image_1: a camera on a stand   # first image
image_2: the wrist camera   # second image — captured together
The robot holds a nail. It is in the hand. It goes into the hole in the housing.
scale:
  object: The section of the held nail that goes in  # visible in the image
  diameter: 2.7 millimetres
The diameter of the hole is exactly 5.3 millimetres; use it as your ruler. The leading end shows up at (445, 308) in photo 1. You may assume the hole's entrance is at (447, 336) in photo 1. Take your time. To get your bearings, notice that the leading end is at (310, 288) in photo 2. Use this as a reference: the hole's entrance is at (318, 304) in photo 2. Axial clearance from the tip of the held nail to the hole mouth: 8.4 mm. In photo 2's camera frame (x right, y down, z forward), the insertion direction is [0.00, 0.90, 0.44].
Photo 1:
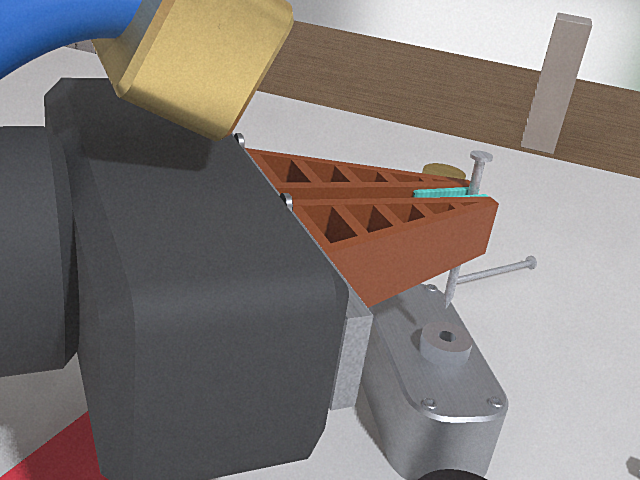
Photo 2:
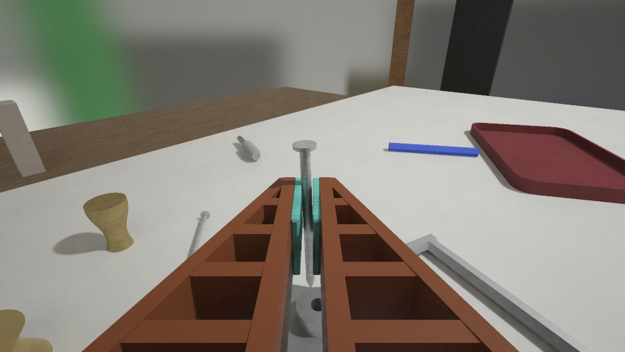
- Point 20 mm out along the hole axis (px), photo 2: (319, 257)
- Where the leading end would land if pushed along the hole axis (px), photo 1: (439, 331)
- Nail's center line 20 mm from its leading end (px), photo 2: (308, 236)
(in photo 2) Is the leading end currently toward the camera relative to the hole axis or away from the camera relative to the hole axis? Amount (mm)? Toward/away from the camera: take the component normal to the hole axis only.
1 mm toward
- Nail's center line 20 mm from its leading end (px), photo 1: (459, 247)
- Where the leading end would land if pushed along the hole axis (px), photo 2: (310, 307)
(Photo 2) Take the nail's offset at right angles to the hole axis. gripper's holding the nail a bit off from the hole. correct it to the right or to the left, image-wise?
to the right
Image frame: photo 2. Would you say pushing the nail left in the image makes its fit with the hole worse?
Yes
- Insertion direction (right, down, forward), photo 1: [-0.13, 0.87, 0.47]
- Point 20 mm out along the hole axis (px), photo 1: (462, 278)
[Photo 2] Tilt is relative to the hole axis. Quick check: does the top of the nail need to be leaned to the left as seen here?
No.
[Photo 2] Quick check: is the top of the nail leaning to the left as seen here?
Yes.
